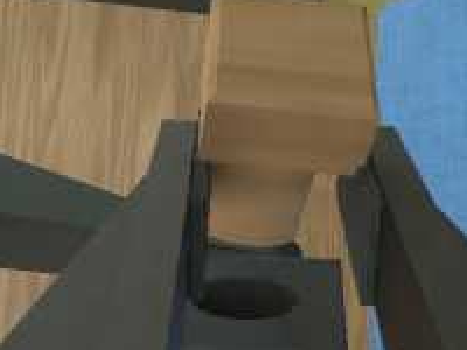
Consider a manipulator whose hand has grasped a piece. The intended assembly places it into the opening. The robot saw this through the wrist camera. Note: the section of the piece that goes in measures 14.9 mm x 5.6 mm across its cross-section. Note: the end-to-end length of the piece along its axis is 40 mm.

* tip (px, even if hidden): (248, 232)
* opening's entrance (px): (244, 297)
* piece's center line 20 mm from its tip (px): (268, 149)
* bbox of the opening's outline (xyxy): [192, 276, 297, 318]
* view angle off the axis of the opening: 34 degrees
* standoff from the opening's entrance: 10 mm
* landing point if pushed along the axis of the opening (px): (246, 271)
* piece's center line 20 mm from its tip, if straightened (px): (252, 144)
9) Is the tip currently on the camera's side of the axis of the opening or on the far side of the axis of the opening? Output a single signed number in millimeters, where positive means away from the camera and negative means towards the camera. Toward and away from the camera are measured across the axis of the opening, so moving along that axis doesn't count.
5
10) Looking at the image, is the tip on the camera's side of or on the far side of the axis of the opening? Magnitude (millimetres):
far side, 5 mm
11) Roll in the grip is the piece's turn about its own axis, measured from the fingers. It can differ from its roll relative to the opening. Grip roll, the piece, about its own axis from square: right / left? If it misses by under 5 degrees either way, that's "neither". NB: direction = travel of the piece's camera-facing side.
neither
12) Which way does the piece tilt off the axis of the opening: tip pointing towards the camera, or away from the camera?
away
